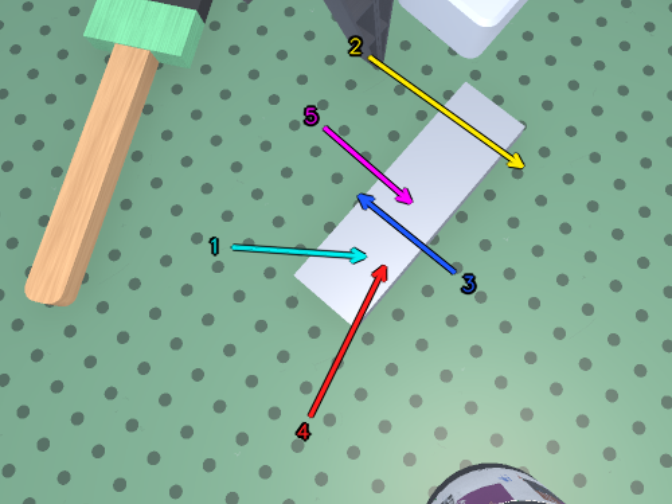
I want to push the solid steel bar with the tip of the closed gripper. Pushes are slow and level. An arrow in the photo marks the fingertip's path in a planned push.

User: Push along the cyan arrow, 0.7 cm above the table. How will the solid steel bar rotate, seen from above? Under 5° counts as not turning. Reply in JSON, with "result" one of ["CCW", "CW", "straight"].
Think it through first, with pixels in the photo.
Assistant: The push goes from (233, 247) to (363, 256).
In the photo, it goes mostly right.
The center of mass is at (412, 202).
The push's line passes below the center of mass.
Pushing right, below the center of mass, turns it counterclockwise.
Answer: {"result": "CCW"}
